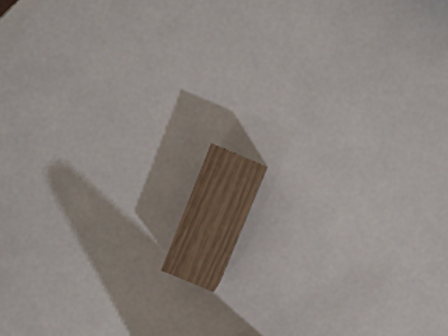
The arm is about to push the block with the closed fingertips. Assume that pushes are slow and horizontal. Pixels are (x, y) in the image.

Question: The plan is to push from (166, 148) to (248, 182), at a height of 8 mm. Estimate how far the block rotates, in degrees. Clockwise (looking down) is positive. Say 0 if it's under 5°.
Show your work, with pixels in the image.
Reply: In the image, it goes mostly right.
The center of mass is at (216, 216).
The push's line passes above the center of mass.
Pushing right, above the center of mass, turns it clockwise.
Answer: 43
